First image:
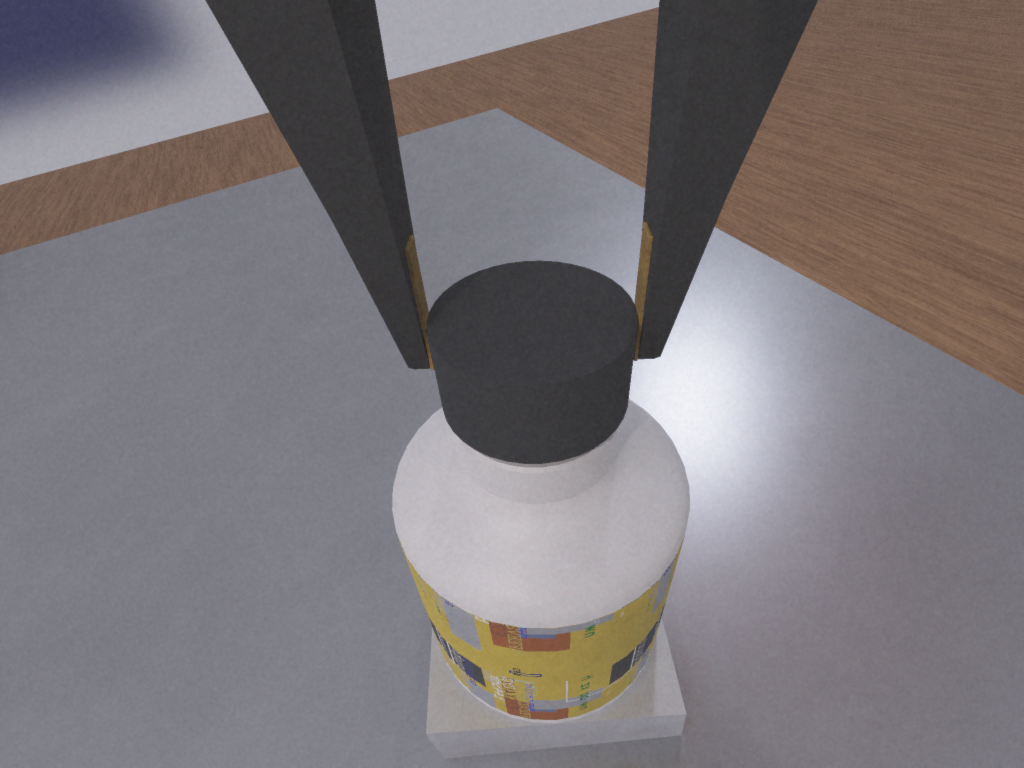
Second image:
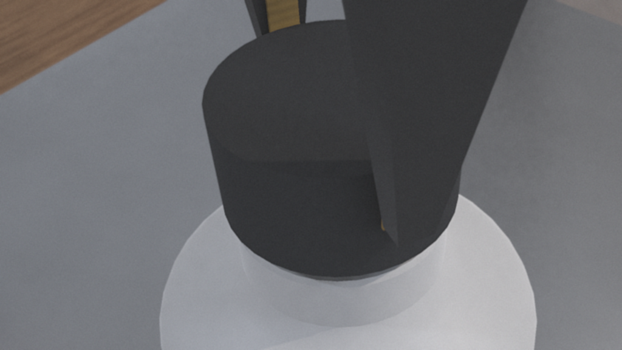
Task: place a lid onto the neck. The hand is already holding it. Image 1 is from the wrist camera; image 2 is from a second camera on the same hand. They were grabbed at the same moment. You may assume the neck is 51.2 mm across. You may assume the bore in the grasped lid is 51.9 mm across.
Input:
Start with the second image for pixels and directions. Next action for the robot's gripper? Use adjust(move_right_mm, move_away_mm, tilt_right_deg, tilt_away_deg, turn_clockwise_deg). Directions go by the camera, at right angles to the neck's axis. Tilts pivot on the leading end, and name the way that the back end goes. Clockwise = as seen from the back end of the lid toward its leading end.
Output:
adjust(0.0, 0.0, 0, 0, 0)
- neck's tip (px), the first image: [535, 402]
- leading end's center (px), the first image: [534, 392]
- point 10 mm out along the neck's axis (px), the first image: [533, 378]
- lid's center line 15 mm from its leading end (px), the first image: [532, 352]
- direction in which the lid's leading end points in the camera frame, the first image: [0.06, 0.73, 0.68]
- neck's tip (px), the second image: [339, 199]
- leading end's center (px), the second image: [339, 185]
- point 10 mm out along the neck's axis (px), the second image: [338, 168]
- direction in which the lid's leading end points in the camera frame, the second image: [0.07, 0.73, 0.68]
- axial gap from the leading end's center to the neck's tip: 4.5 mm
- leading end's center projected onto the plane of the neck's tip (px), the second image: [339, 199]
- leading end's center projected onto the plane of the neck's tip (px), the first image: [534, 402]
